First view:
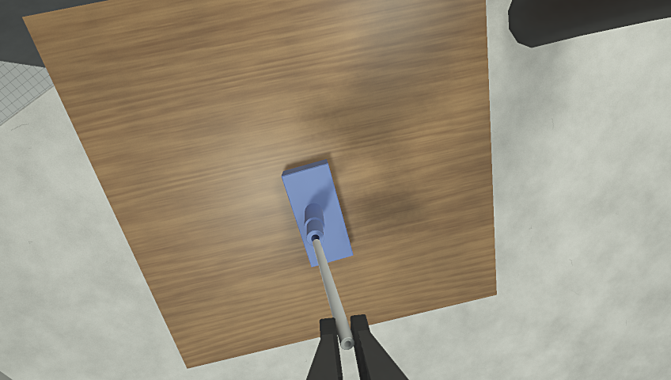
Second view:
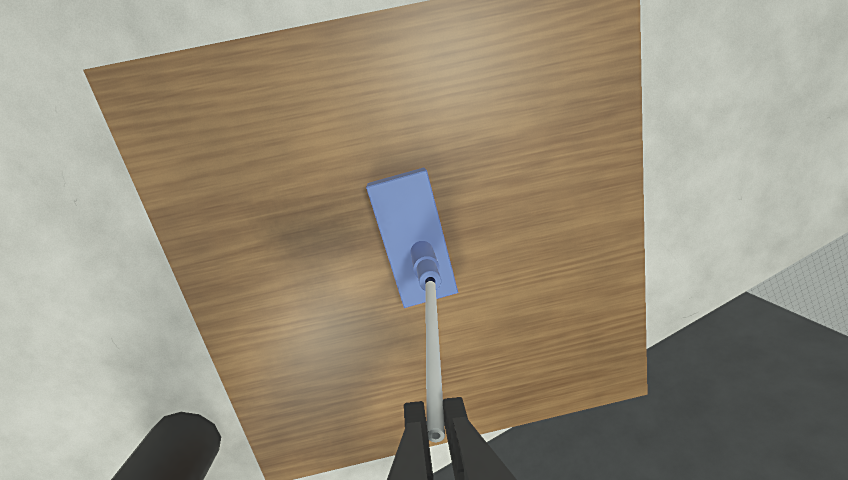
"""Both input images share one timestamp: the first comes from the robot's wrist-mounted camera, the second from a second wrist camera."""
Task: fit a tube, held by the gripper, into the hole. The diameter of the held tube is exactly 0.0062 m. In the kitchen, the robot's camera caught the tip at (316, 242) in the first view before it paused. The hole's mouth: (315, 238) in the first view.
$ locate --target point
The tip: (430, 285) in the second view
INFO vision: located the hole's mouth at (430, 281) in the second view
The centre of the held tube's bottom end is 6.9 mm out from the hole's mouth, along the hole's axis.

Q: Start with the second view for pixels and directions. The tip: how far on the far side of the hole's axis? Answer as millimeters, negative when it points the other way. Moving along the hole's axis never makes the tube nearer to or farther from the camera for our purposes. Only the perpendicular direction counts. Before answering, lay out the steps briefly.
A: The second view: tip at (430, 285), hole at (430, 281)
The first view: tip at (316, 242), hole at (315, 238)
Let g be the gap along the axis, d the offset away from the second view's camera, and s the offset to the right in the second view
s ≈ -0.6 mm
In the second view it looks 2.2 mm out along the axis: 0.4 g + 0.91 d = 2.2
In the first view it looks 3.4 mm out along the axis: 0.44 g - 0.88 d + 0.2 s = 3.4
Solving: g = 6.8 mm, d = -0.6 mm
Answer: -0.6

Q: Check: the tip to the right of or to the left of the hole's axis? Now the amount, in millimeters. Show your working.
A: Tip at (430, 285), hole at (430, 281)
Gap along the axis ≈ 6.9 mm
Pushed straight in, it lands at (429, 281)
Its miss has a component of 0.9 px to the left
Scale that way ≈ 1.56 px/mm
Offset = 0.9 / 1.56 = 0.6 mm
Answer: left, 0.6 mm

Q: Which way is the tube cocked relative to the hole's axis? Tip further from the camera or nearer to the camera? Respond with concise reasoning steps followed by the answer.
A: If it were straight, the tube would be seen about 24° from end-on
It's seen about 27° from end-on
Its rear end leans 27 - 24 = 3° further from the camera, so its tip points nearer to the camera
Answer: nearer

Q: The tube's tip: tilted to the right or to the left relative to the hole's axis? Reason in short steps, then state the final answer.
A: Tip at (430, 285)
50 mm back along its center line: (432, 332)
If it were straight, that would be at (441, 326)
The difference has a component of 10.9 px to the left
At about 2.04 px/mm, that's 10.9 / 2.04 = 5.3 mm
Its rear end leans asin(5.3 / 50) = 6° that way, so its tip points to the right
Answer: right

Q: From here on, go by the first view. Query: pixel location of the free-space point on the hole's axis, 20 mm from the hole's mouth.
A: (315, 250)

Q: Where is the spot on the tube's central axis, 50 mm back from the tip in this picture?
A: (326, 274)

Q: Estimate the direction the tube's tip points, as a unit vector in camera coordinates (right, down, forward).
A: [-0.19, -0.21, 0.96]

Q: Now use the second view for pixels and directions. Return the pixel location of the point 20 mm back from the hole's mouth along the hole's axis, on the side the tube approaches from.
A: (434, 295)

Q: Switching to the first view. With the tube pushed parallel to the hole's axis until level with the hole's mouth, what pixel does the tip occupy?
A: (316, 238)
